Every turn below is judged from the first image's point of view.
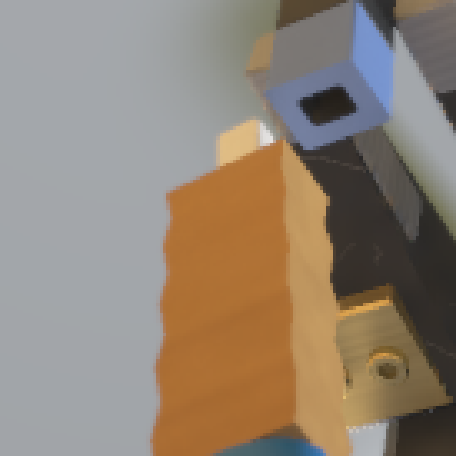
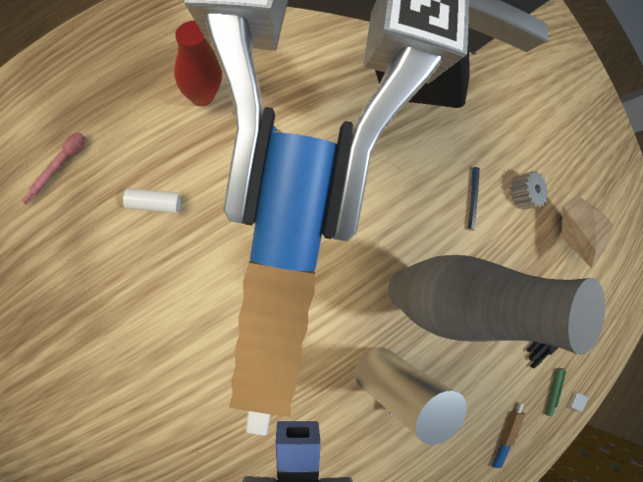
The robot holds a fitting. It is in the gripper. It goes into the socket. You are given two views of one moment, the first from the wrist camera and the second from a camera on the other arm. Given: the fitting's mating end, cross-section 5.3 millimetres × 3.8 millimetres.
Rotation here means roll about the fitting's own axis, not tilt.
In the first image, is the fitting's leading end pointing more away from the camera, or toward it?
Away
